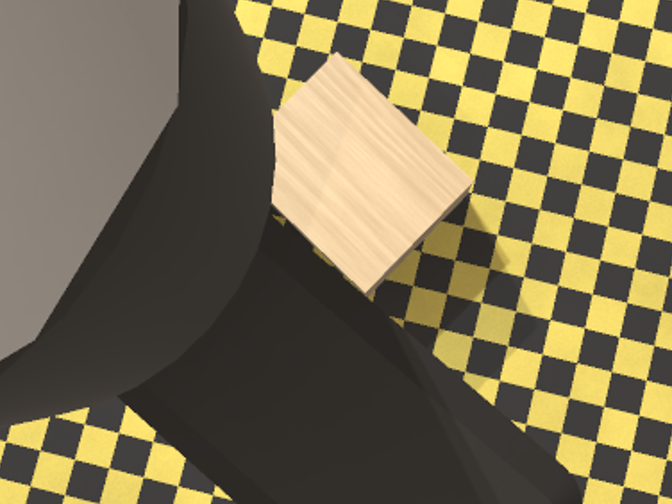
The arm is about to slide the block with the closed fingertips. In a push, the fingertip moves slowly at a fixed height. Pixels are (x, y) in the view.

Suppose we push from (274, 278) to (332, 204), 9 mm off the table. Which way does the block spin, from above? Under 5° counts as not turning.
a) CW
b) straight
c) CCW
b
